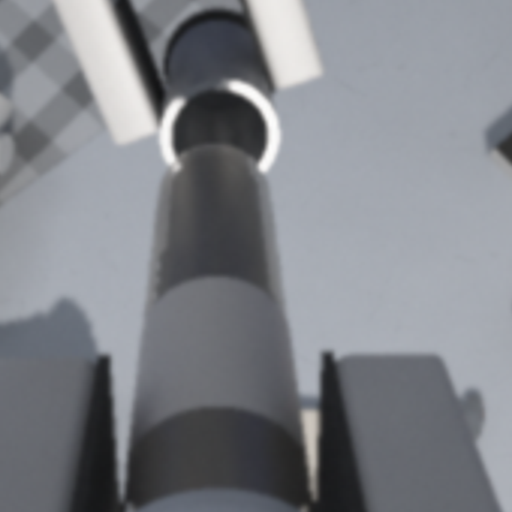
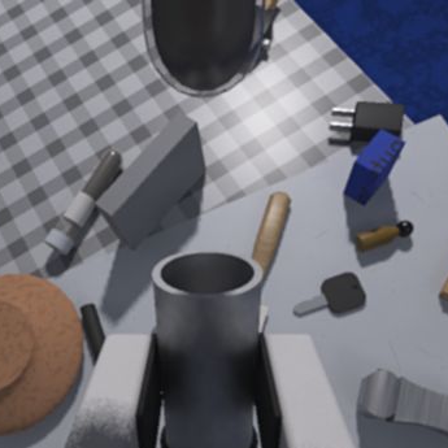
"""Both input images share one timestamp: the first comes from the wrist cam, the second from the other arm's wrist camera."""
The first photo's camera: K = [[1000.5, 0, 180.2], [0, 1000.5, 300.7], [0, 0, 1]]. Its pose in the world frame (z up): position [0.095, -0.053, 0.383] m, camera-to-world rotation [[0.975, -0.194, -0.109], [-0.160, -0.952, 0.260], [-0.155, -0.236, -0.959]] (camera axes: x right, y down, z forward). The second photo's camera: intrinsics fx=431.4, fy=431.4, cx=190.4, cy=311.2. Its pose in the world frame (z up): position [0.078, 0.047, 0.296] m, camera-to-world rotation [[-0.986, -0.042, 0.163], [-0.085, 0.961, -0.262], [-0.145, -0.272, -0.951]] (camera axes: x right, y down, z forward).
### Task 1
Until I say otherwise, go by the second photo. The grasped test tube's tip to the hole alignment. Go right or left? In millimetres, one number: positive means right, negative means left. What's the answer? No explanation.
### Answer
0.2

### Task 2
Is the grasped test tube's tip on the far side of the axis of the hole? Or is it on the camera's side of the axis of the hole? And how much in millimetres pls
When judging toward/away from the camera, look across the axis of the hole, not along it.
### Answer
3.9 mm to the camera's side

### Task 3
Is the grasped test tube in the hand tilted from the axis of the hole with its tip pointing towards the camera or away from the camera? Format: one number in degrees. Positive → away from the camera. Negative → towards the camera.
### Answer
0
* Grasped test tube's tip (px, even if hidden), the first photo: (213, 180)
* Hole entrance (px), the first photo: (219, 137)
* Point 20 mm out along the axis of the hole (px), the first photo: (220, 180)
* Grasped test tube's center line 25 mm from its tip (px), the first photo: (214, 255)
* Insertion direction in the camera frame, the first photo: [0.02, -0.48, 0.88]
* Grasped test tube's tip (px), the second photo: (204, 96)
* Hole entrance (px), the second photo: (207, 271)
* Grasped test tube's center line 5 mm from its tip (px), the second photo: (203, 55)
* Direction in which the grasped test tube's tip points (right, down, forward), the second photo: [0.03, 0.85, 0.52]
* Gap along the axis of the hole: 29.6 mm
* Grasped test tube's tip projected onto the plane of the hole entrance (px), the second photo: (206, 280)
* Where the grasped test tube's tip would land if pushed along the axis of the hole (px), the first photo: (212, 116)

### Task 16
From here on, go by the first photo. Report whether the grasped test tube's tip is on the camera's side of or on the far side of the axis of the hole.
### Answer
Camera's side

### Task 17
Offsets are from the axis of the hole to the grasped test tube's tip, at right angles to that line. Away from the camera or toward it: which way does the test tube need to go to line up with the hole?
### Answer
away
